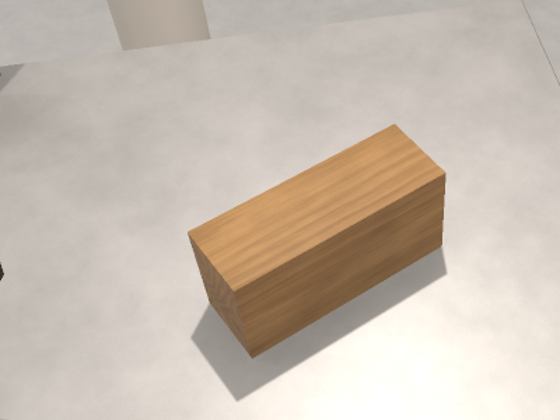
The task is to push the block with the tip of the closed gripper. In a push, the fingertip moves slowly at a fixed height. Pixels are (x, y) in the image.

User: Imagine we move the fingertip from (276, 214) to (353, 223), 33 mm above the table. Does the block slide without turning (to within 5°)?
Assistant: No.
